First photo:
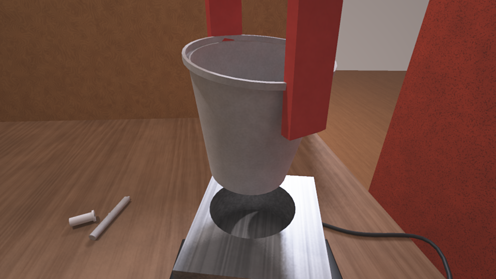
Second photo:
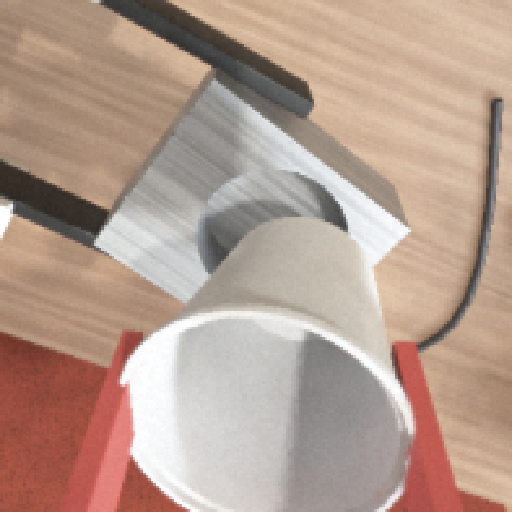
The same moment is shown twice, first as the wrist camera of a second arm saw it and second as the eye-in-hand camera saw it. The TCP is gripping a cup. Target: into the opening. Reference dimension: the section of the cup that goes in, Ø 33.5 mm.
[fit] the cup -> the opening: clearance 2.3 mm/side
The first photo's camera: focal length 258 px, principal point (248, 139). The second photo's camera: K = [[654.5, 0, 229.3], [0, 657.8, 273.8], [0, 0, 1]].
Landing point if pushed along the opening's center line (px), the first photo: (249, 194)
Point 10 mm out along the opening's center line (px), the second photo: (271, 261)
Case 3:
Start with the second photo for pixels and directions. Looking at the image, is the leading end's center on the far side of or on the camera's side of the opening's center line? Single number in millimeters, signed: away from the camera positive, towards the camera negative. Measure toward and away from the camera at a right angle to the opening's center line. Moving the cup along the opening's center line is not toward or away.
+2.5
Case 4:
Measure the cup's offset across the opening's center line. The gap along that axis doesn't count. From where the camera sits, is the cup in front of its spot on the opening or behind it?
behind
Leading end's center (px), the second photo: (300, 282)
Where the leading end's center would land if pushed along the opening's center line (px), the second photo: (298, 249)
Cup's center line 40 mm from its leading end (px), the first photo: (257, 81)
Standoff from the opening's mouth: 15.6 mm
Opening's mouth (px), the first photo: (252, 204)
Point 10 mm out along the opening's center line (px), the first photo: (252, 186)
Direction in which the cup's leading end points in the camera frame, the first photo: [-0.07, 0.82, 0.57]
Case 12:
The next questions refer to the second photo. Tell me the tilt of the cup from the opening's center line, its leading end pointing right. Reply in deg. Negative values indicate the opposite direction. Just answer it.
+9.2
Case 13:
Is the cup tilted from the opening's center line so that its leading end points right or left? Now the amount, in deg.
Right, 9.2°
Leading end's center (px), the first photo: (248, 166)
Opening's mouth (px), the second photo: (272, 241)
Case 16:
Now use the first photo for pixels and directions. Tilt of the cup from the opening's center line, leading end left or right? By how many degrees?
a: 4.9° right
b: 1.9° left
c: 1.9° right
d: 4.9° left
d
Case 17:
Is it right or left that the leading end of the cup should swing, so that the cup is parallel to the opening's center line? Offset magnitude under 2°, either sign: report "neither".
Right
